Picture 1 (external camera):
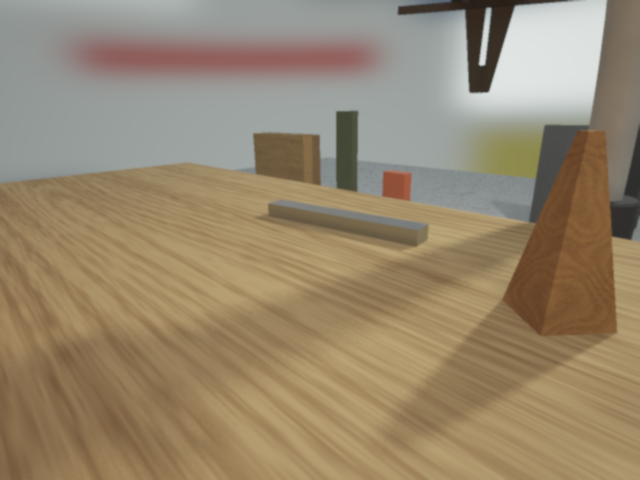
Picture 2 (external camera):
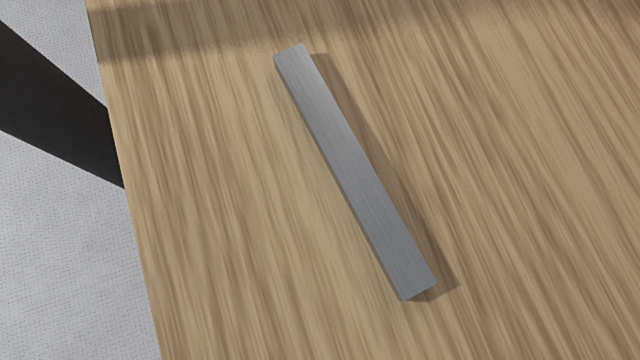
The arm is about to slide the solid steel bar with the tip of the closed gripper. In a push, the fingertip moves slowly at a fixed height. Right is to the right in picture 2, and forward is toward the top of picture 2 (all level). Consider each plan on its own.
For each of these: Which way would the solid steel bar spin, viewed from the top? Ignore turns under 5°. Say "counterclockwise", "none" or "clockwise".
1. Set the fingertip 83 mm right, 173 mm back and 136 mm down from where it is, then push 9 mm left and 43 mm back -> clockwise
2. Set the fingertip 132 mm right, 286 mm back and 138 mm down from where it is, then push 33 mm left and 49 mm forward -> none
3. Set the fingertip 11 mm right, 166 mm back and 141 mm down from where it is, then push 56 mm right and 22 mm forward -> clockwise
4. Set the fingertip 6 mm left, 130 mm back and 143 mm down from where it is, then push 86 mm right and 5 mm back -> clockwise
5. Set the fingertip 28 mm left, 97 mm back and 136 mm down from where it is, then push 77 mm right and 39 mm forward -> clockwise
